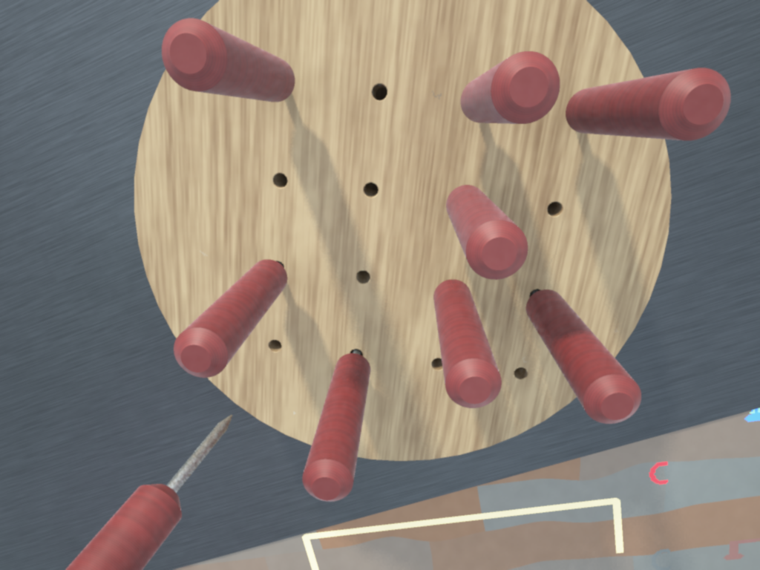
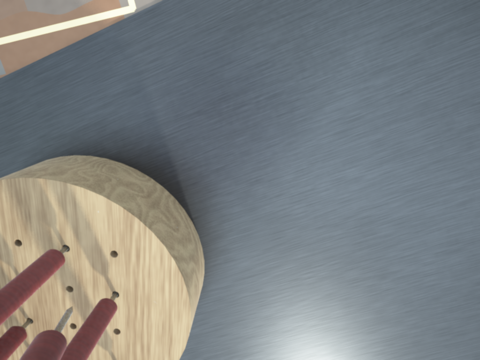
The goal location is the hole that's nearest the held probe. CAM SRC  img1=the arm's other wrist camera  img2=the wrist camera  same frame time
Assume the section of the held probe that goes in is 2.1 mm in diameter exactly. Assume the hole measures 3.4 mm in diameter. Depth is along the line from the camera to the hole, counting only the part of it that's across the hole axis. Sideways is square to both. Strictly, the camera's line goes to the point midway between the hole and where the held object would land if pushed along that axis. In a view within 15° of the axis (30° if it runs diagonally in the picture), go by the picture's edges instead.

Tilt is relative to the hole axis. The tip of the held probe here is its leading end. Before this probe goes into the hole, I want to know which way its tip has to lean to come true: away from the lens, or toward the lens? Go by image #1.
Away from the lens
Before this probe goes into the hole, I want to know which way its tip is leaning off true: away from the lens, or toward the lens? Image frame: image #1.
Toward the lens
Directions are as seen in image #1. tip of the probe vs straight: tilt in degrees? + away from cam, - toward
-18.7°
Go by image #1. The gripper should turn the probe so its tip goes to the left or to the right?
So the tip goes to the left.
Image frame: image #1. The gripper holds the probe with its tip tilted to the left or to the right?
The tip is tilted to the right.
